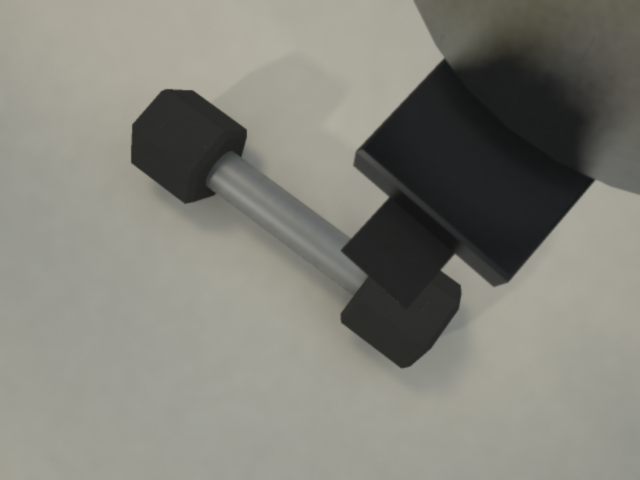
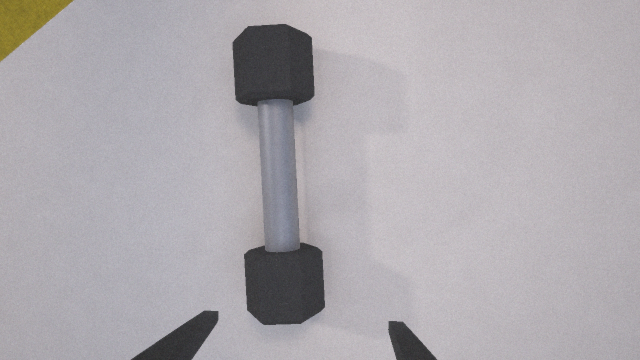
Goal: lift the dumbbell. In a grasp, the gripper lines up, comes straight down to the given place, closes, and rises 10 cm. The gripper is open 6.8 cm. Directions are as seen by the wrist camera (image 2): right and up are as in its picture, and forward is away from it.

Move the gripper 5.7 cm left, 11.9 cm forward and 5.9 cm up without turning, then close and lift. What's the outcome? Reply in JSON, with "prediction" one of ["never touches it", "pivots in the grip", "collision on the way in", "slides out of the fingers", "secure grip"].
{"prediction": "collision on the way in"}

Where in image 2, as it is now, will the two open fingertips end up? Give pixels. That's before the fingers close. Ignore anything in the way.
(179, 173) and (277, 177)
